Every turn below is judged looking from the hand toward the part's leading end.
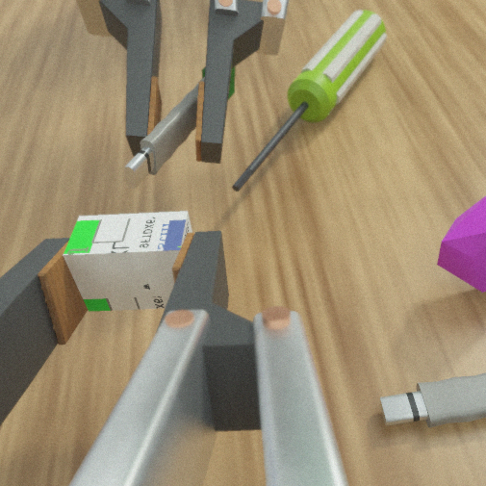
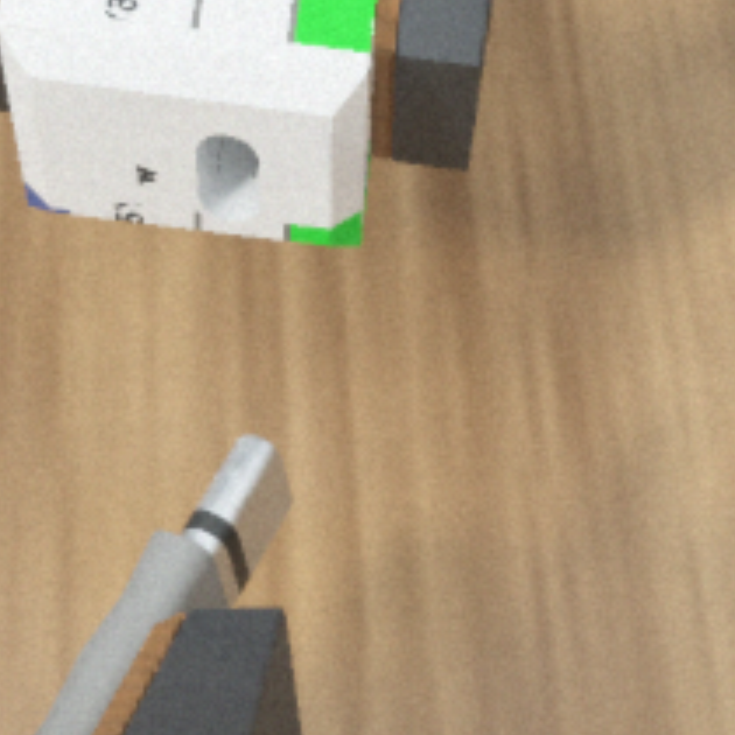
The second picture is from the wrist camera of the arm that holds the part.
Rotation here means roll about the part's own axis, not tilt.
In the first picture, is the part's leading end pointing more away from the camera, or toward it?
Toward

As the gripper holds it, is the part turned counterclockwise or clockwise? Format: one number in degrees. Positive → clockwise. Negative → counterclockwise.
3
